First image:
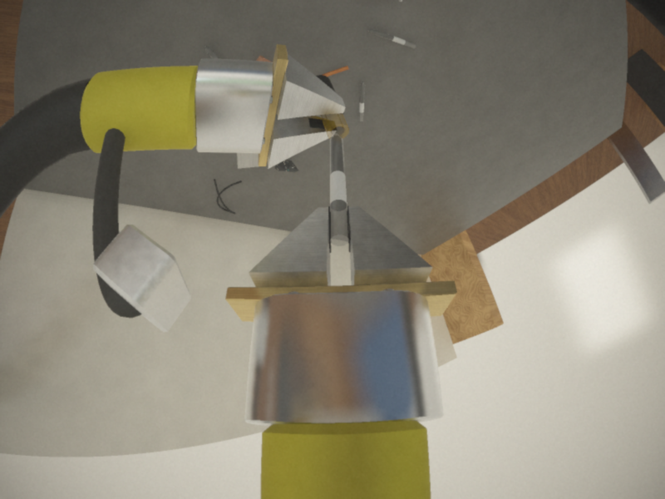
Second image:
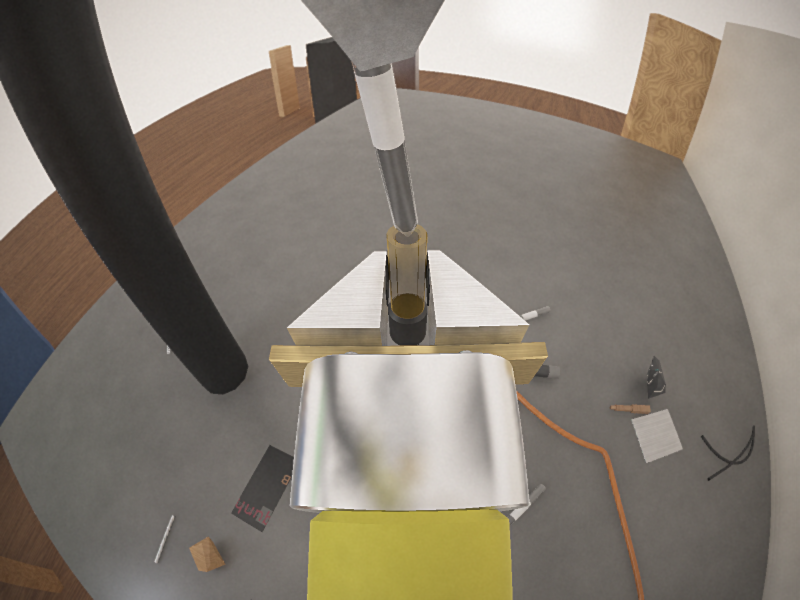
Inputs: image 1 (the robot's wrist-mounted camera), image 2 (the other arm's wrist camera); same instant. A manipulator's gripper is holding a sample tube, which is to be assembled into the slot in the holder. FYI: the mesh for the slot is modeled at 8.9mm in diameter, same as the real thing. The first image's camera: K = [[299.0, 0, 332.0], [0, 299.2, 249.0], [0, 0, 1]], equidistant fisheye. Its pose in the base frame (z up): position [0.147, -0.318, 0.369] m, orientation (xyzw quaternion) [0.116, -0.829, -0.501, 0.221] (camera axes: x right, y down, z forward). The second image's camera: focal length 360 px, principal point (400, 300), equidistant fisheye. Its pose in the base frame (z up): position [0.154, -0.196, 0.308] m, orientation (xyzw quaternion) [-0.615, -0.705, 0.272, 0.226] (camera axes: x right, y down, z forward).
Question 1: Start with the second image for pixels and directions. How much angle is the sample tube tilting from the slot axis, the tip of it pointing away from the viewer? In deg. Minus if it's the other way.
+15
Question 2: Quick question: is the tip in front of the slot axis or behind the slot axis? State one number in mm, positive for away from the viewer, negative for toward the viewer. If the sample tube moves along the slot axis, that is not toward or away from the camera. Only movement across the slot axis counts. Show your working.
The second image: tip at (408, 234), slot at (406, 234)
The first image: tip at (336, 134), slot at (338, 132)
Let g be the gap along the axis, d the offset away from the second image's camera, and s the offset to the right in the second image
s ≈ 0.5 mm
In the second image it looks 0.1 mm out along the axis: 0.77 g + 0.64 d = 0.1
In the first image it looks -1.8 mm across the axis (right is positive): 0.84 d - 0.55 s = -1.8
Solving: g = 1.6 mm, d = -1.8 mm
Answer: -1.8
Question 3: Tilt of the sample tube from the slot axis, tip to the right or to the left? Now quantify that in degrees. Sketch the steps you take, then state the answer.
Tip at (408, 234)
50 mm back along its center line: (384, 123)
If it were straight, that would be at (406, 99)
The difference has a component of 21.1 px to the left
At about 3.79 px/mm, that's 21.1 / 3.79 = 5.6 mm
Its tail end leans asin(5.6 / 50) = 6° that way, so its tip points to the right
Answer: 6° right
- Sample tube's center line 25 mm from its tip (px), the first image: (336, 156)
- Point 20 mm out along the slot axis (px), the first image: (346, 153)
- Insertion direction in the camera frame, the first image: [-0.23, -0.88, 0.42]
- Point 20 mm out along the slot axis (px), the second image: (406, 188)
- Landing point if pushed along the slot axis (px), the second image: (408, 238)
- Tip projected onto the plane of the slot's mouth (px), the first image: (335, 132)
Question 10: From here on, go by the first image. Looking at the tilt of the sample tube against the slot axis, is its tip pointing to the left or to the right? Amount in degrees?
9° right
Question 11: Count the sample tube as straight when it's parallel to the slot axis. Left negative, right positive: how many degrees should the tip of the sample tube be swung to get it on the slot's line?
-9°
